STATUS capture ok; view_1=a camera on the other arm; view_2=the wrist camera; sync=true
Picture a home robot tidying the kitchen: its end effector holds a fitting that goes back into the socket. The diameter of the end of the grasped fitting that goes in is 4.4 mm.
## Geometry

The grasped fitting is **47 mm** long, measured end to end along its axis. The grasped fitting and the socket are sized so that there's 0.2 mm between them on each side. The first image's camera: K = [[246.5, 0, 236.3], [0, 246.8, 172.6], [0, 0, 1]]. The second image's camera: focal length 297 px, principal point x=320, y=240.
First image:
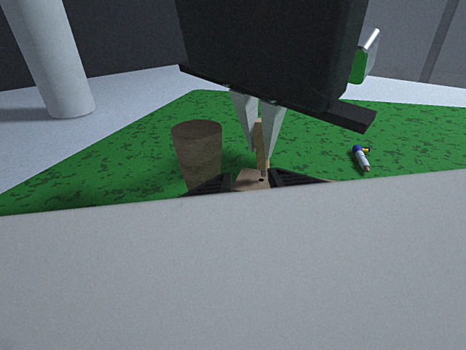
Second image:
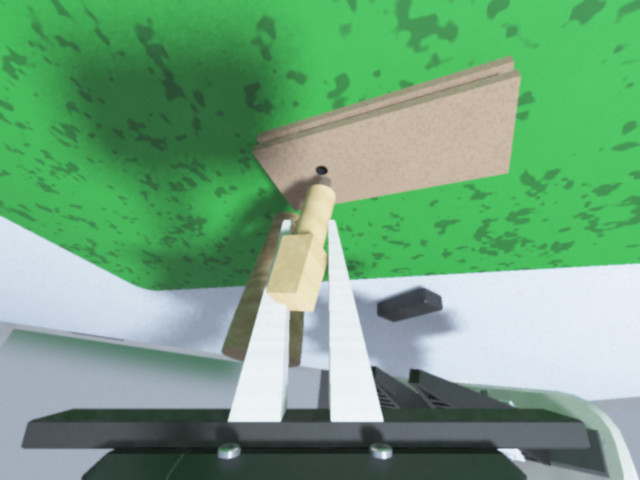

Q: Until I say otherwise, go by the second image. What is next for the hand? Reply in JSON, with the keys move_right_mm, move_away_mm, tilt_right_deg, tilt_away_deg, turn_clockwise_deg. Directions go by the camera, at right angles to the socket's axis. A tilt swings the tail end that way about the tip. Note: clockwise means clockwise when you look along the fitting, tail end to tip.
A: {"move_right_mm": -2.0, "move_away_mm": 0.3, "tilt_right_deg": 6, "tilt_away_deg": 0, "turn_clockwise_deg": 0}

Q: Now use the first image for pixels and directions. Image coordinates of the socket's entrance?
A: x=261, y=179

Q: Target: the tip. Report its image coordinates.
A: x=263, y=175

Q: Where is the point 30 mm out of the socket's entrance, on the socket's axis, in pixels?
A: x=262, y=147

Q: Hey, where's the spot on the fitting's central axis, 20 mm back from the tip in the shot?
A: x=262, y=153

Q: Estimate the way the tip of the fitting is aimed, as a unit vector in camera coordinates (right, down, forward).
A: [0.09, 0.88, 0.47]

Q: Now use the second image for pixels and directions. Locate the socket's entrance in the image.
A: x=321, y=170

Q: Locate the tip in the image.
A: x=325, y=180

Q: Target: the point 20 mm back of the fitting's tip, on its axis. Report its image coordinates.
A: x=312, y=224

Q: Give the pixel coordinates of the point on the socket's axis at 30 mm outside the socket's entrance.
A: x=310, y=238

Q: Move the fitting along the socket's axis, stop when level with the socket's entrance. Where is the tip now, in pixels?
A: x=327, y=170

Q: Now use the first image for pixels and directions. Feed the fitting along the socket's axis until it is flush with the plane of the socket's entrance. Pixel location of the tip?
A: x=263, y=180

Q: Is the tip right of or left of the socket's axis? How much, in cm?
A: 0.2 cm right

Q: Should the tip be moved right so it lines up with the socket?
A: No
